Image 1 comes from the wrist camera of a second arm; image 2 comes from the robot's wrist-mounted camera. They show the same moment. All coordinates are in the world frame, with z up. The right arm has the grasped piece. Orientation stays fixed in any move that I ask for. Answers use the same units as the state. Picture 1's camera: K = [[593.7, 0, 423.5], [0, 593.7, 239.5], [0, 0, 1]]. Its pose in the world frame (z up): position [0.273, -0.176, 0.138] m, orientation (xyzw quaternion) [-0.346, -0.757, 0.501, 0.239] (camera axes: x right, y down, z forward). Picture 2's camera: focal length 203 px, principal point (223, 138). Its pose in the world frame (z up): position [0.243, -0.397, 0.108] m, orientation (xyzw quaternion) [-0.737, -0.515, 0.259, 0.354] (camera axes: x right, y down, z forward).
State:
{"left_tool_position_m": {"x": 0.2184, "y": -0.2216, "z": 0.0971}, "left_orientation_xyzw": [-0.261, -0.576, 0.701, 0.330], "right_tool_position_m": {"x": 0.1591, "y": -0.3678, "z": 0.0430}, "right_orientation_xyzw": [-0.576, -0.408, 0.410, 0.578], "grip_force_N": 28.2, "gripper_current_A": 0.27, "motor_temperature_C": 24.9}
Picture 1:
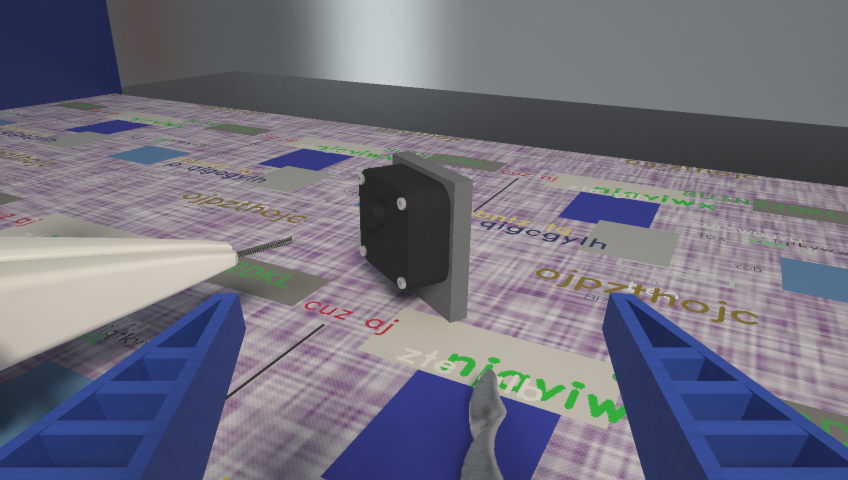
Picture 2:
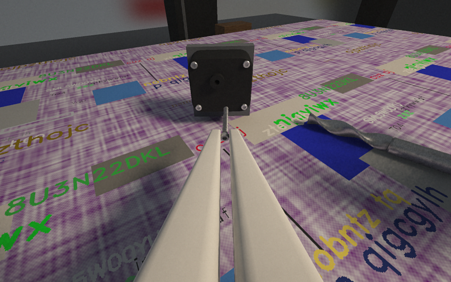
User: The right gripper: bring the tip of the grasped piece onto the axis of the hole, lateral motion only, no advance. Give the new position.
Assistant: {"x": 0.1570, "y": -0.3738, "z": 0.0444}
